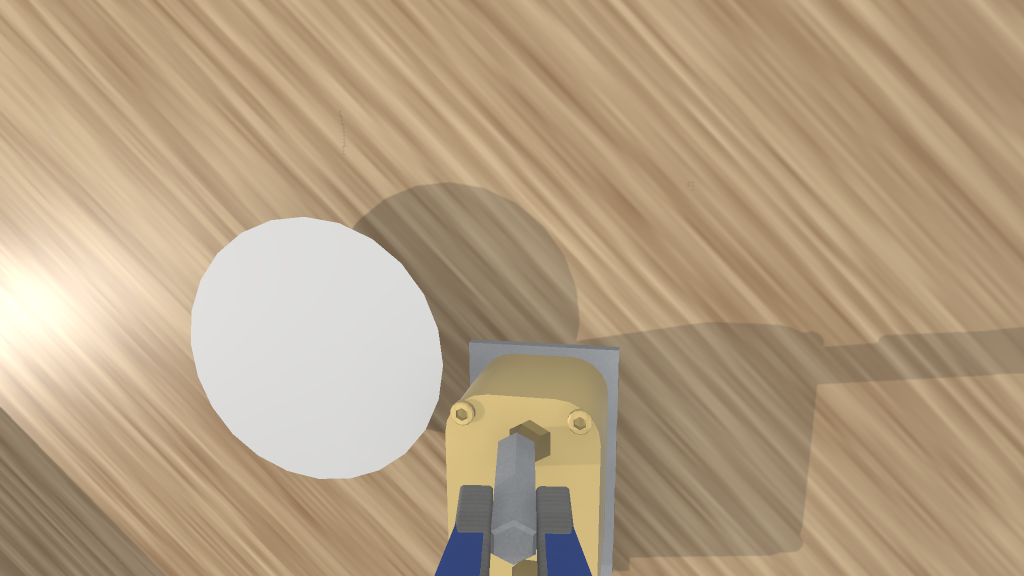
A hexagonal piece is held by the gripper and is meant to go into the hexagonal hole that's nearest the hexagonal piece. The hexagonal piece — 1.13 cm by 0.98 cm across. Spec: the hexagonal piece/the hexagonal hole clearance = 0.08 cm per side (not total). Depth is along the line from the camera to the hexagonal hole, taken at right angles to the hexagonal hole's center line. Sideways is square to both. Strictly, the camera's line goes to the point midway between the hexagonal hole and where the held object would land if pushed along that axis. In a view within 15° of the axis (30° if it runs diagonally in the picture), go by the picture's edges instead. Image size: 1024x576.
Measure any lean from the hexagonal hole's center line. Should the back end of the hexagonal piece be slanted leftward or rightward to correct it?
It should be slanted leftward.

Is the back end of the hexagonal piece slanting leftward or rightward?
It slants rightward.

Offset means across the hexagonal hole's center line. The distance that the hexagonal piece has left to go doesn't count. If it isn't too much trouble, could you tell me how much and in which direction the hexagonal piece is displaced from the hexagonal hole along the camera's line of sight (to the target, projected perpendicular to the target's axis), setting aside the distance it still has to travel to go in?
3 mm away from the camera

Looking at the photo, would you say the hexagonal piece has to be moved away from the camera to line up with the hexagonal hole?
No

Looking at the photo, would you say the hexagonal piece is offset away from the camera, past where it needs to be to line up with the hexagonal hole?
Yes

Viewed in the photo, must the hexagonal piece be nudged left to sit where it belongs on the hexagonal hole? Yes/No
No

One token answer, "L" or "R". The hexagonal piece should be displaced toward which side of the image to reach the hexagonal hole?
R

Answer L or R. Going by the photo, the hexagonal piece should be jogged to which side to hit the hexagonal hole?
R
